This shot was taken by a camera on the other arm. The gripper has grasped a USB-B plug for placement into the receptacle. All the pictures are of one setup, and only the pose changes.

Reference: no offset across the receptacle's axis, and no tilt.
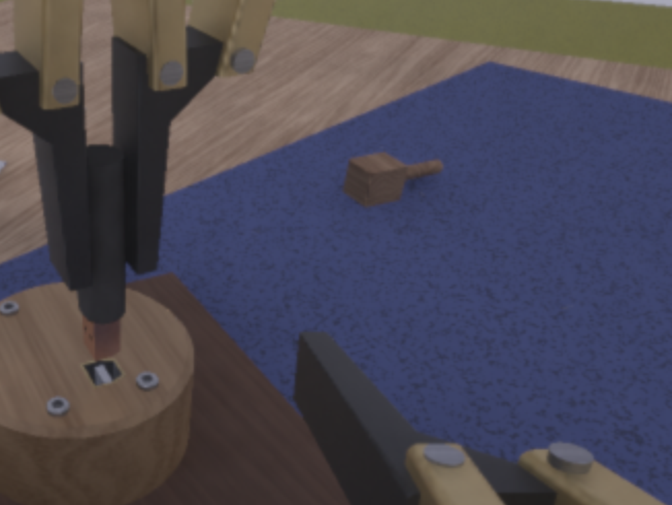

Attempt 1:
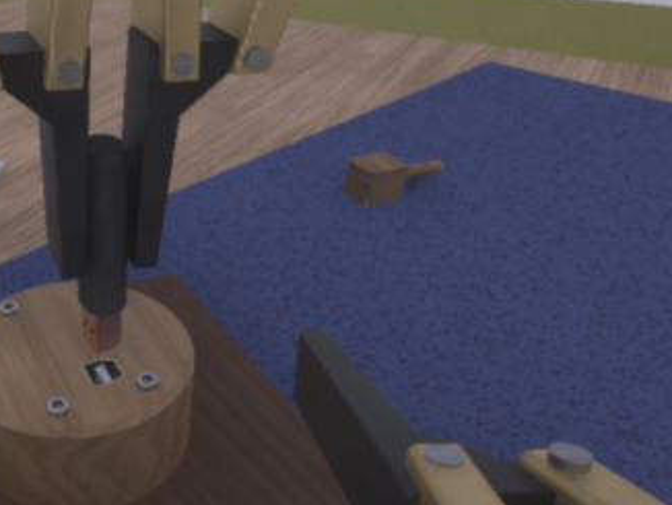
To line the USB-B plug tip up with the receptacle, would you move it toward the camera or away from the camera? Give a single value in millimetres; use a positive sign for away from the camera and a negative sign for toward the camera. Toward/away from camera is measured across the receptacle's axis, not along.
-0.1

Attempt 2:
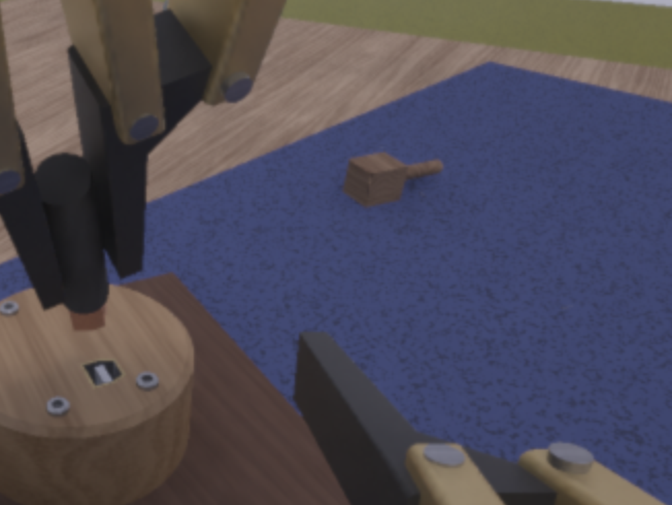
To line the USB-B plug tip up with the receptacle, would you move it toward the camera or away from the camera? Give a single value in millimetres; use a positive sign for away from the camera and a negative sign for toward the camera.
2.7

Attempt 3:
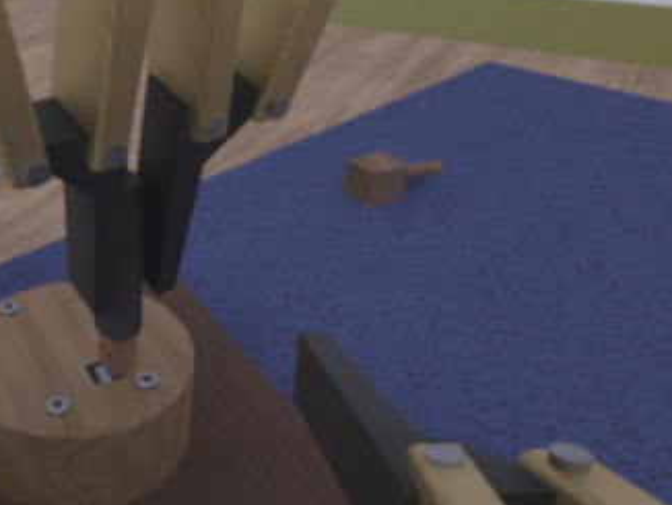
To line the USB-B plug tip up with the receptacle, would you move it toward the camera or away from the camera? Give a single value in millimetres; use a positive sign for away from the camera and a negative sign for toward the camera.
-1.5

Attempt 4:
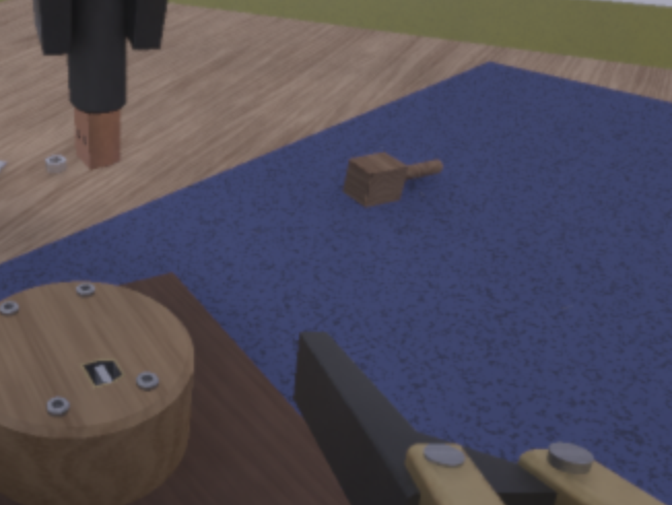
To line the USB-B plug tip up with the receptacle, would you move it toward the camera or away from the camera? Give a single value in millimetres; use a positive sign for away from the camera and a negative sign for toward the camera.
0.0

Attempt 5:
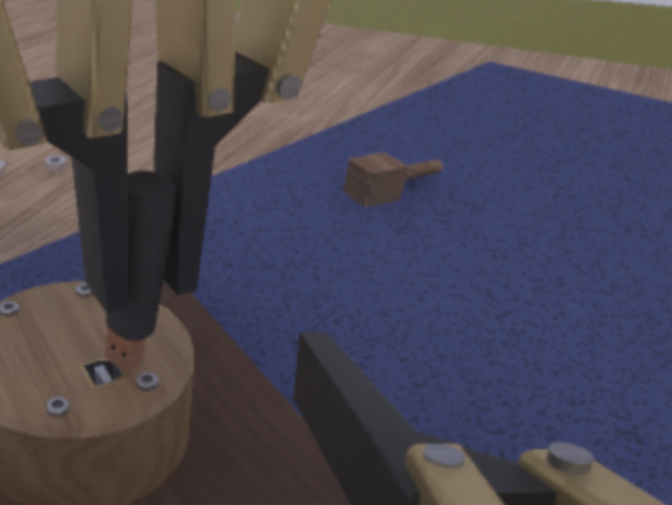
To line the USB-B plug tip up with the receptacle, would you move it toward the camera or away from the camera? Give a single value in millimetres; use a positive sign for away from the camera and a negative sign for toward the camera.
-1.1
